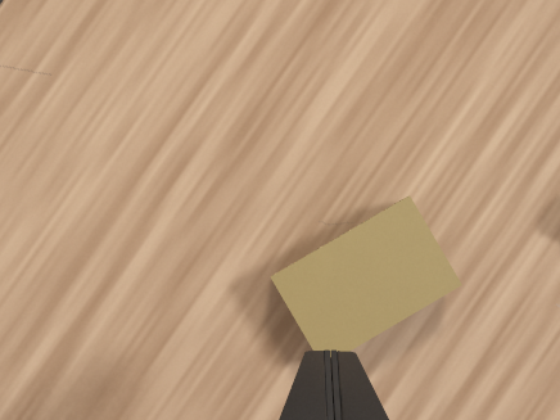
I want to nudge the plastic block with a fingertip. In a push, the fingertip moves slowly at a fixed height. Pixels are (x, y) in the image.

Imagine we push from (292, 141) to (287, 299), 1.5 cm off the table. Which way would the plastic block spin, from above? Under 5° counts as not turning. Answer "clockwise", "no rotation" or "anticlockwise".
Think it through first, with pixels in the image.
In the image, it goes mostly down.
The center of mass is at (362, 280).
The push's line passes left of the center of mass.
Pushing down, left of the center of mass, turns it counterclockwise.
Answer: anticlockwise
